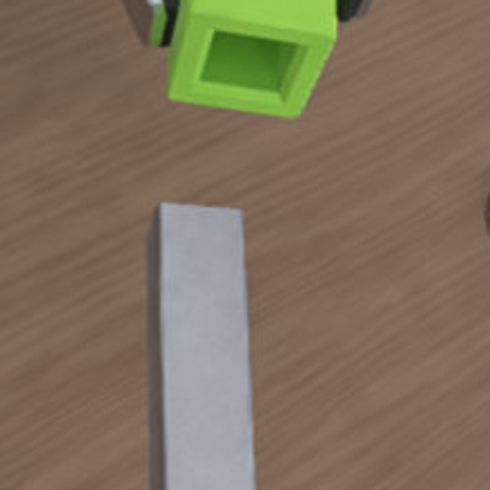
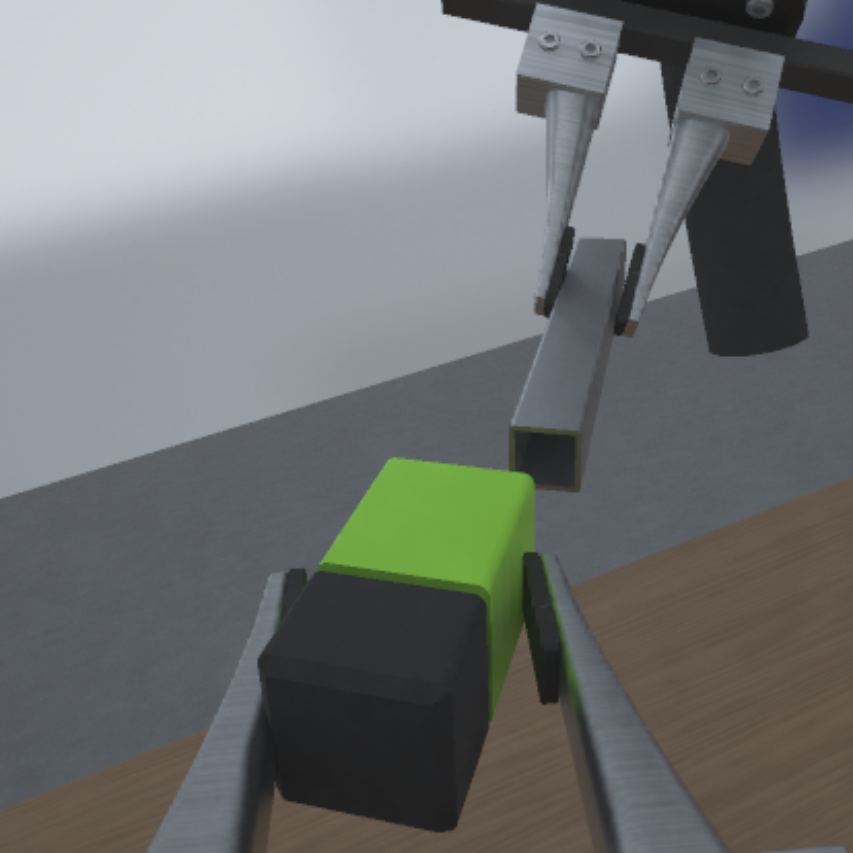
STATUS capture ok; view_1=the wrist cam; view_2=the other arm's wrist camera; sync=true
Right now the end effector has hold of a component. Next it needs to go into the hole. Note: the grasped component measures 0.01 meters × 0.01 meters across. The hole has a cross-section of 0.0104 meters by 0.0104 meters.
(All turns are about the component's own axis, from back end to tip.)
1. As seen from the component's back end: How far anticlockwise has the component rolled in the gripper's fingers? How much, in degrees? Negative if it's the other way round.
-12

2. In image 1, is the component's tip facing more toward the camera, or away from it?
Away

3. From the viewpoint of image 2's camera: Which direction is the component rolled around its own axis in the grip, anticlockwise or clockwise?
Anticlockwise
